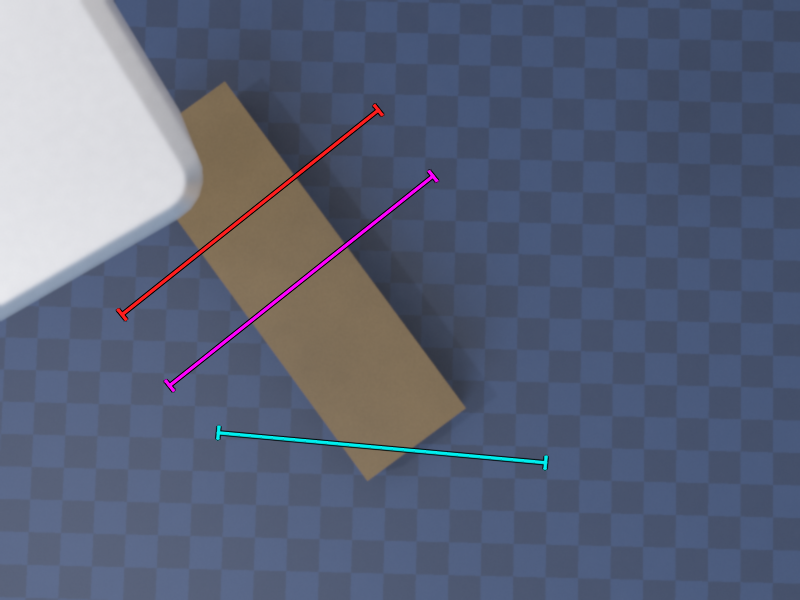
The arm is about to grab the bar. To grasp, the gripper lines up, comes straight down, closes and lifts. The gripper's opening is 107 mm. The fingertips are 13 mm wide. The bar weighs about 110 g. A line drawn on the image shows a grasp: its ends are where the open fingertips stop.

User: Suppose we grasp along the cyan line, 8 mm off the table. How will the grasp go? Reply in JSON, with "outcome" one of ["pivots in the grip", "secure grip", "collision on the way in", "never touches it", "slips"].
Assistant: {"outcome": "slips"}
